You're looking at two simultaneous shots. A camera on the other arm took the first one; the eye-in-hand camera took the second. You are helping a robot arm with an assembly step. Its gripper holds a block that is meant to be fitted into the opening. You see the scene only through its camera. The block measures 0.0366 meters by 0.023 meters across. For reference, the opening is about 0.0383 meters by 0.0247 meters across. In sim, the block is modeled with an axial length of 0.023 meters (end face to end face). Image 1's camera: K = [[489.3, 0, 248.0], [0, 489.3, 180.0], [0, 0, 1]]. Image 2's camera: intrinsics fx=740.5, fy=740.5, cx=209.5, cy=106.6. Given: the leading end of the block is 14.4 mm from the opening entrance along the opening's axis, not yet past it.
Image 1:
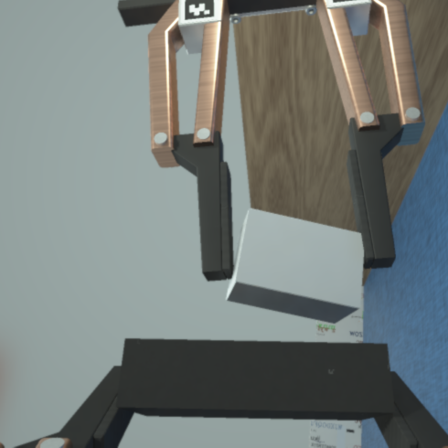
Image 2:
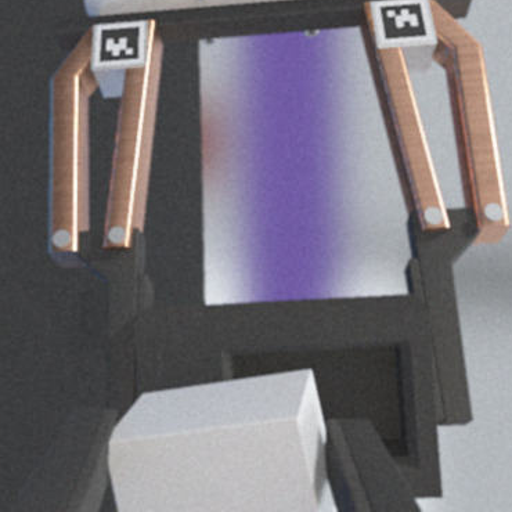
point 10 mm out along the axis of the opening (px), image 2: [322, 427]
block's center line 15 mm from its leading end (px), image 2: [221, 471]
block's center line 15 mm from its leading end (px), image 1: [295, 258]
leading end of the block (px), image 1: [288, 304]
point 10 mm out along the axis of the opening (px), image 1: [229, 318]
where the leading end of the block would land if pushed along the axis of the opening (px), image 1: [289, 354]
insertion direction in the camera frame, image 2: [0.08, 0.00, 1.00]
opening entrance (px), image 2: [319, 408]
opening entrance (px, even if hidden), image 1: [228, 353]

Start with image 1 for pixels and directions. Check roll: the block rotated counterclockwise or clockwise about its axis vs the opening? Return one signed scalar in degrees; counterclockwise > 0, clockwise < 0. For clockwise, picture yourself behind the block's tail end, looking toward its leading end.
9
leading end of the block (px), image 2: [237, 436]

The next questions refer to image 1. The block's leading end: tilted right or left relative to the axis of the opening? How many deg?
9° left

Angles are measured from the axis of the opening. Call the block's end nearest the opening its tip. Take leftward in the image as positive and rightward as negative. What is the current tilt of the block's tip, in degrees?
9°

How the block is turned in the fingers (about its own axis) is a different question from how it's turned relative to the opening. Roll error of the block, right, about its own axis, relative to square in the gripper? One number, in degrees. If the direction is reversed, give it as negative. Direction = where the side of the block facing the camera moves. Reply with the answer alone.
15
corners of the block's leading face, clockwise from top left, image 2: [143, 393], [311, 368], [337, 482], [166, 501]
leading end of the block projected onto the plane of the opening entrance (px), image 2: [240, 408]

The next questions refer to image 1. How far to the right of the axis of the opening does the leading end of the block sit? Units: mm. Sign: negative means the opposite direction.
18

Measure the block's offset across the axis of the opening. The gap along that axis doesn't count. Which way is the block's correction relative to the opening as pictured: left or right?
Left

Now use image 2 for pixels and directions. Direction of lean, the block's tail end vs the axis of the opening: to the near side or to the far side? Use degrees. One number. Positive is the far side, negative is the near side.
0
